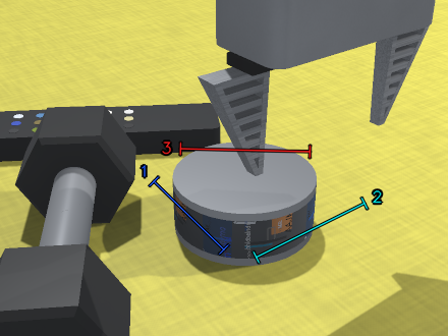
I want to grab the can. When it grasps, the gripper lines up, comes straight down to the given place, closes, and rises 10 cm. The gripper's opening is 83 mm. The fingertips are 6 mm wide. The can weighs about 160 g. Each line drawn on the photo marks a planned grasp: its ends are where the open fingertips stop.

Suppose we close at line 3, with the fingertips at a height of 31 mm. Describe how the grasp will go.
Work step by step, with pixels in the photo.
Open fingertips: [180, 148] and [309, 151]
Way in: clear.
The fingers overlap it by 4 mm from their tips.
They meet a corner or a slope.
That's too steep for friction to hold.
Answer: It slips out as the fingers close.
